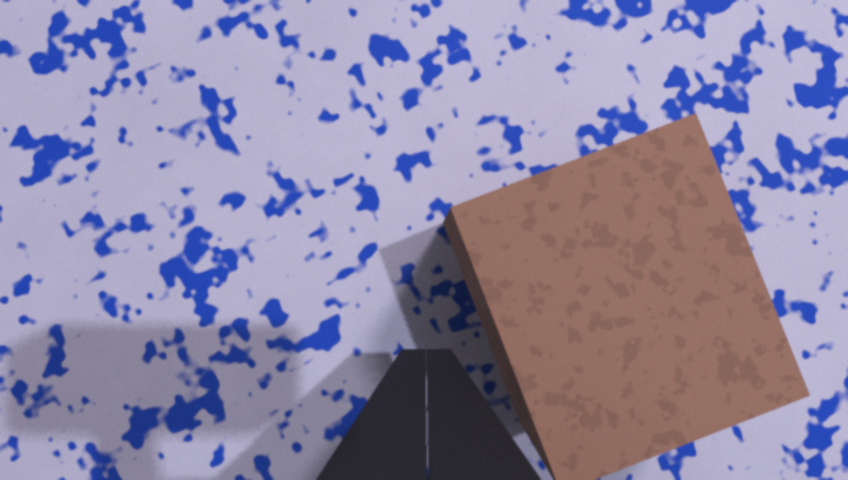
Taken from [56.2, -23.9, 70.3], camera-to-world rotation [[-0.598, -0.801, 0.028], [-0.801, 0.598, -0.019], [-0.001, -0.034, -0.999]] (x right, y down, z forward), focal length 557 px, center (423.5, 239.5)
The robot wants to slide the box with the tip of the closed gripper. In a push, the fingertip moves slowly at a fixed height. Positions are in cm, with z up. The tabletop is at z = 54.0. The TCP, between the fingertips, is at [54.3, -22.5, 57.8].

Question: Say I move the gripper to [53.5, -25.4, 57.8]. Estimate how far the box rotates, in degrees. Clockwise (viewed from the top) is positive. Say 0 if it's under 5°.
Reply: 0

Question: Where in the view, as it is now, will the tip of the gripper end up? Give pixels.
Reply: [550, 315]

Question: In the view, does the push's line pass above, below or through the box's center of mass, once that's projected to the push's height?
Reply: Through it

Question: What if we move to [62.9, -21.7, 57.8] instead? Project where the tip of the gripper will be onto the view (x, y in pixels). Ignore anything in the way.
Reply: [171, 77]

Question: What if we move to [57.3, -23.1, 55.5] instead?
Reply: [375, 240]

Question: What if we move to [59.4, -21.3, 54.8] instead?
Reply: [280, 220]

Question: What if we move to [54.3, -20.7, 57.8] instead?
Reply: [359, 414]
